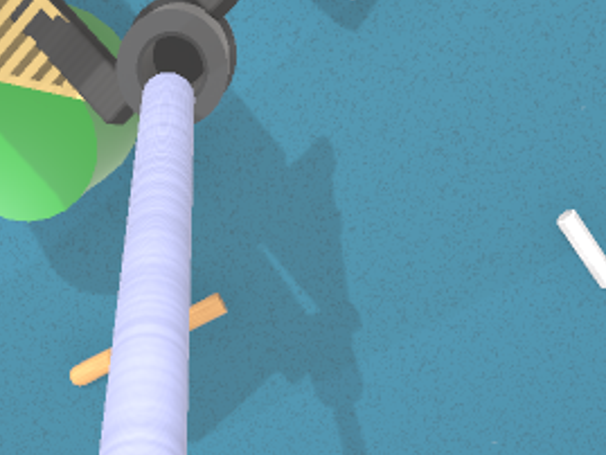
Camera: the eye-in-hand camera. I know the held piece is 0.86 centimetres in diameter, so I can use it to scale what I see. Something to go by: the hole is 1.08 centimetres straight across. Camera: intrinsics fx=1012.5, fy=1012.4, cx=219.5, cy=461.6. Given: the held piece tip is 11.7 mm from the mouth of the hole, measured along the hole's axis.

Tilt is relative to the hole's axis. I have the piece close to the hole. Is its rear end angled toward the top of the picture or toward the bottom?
Bottom
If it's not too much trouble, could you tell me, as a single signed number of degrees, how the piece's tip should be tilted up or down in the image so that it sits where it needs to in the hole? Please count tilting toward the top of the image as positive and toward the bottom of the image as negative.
-15°
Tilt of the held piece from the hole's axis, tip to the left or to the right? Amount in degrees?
left, 1°
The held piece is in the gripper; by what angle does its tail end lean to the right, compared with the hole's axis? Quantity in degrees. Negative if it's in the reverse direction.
1
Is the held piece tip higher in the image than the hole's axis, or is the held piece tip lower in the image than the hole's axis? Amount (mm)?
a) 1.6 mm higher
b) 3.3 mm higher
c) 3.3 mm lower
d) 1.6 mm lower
c
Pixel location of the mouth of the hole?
(172, 70)
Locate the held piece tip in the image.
(168, 98)
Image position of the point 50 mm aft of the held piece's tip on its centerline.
(157, 252)
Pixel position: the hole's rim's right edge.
(203, 70)
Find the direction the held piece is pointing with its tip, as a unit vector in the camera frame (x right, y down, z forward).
[-0.01, -0.66, 0.75]
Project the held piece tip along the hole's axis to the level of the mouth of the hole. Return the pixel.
(172, 90)
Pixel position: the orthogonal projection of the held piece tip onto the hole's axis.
(168, 77)
